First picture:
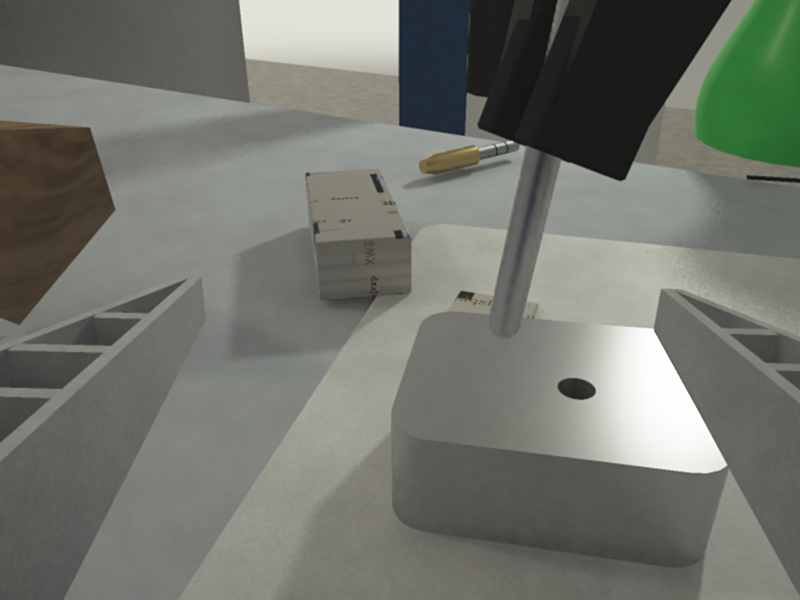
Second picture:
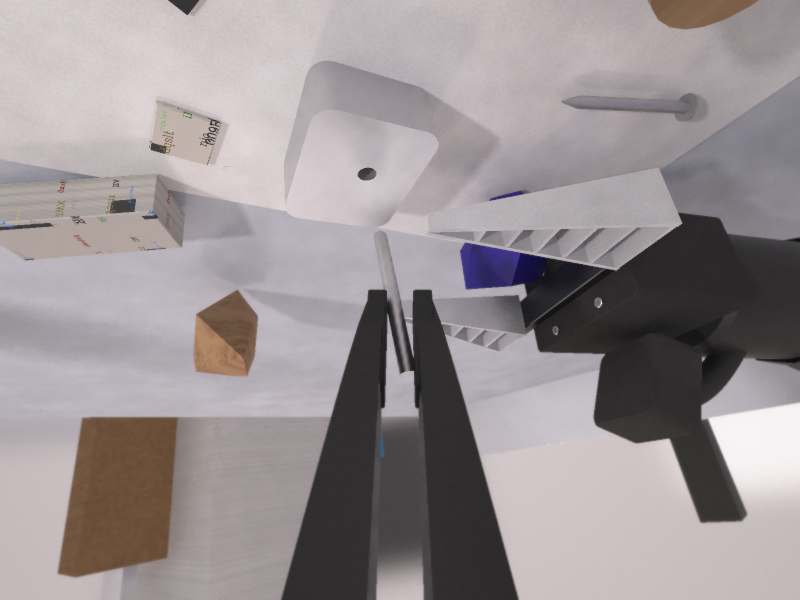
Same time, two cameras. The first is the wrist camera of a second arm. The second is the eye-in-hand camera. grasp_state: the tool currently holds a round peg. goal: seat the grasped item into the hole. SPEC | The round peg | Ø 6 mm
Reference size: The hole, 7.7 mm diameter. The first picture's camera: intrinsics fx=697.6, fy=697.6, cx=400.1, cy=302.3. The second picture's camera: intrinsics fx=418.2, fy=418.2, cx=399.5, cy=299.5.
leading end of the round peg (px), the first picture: (501, 336)
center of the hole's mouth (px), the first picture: (576, 388)
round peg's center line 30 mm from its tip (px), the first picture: (536, 183)
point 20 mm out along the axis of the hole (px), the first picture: (588, 302)
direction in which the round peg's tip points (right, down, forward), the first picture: [-0.12, 0.86, 0.49]
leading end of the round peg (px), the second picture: (379, 232)
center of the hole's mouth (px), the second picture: (367, 174)
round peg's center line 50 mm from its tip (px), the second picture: (400, 336)
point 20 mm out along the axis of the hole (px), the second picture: (372, 215)
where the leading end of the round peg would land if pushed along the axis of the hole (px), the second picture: (375, 201)
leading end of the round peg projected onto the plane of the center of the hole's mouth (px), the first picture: (495, 407)
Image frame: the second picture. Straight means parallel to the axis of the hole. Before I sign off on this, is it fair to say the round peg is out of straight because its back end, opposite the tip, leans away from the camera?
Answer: No
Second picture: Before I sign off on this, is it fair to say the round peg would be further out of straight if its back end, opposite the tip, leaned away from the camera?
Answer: No
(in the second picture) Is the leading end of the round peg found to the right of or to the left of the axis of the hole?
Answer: right
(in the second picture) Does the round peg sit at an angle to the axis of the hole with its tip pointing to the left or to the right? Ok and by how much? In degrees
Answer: left, 3°
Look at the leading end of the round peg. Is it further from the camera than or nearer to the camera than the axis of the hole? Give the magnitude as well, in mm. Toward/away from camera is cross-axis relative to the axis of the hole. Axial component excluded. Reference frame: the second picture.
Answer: further, 18.3 mm
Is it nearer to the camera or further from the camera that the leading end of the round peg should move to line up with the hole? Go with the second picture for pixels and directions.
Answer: nearer
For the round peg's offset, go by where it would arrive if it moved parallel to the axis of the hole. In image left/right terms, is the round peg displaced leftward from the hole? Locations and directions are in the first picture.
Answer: Yes
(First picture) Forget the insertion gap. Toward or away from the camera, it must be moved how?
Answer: Away from the camera
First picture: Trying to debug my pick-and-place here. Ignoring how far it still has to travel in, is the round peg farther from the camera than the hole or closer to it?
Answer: Closer
